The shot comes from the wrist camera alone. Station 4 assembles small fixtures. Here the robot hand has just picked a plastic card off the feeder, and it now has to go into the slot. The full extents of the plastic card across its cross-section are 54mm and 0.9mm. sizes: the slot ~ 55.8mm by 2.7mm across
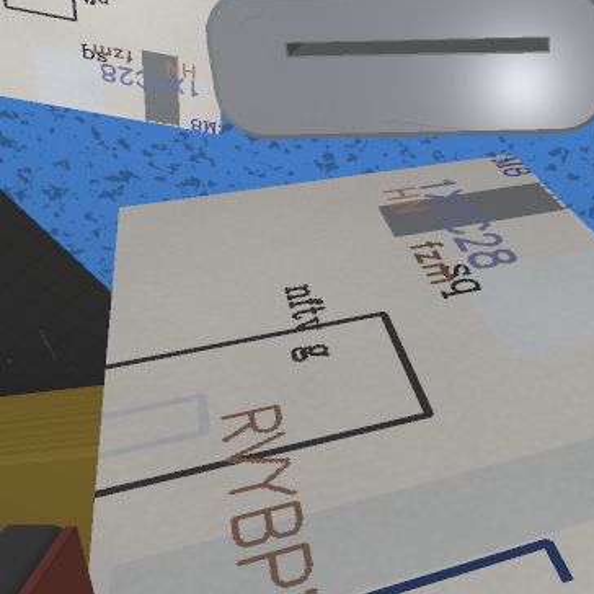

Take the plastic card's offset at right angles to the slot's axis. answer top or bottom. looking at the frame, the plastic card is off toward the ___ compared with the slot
bottom

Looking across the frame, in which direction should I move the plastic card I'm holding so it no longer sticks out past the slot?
To the right.

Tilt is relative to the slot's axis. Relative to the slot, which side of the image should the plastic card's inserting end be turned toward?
Right

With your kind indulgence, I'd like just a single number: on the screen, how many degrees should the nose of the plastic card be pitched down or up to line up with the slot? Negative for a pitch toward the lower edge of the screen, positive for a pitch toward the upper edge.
-3°

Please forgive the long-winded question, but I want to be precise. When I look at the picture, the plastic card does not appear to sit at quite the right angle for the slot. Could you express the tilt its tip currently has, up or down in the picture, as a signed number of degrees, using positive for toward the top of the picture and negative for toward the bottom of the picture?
+3°
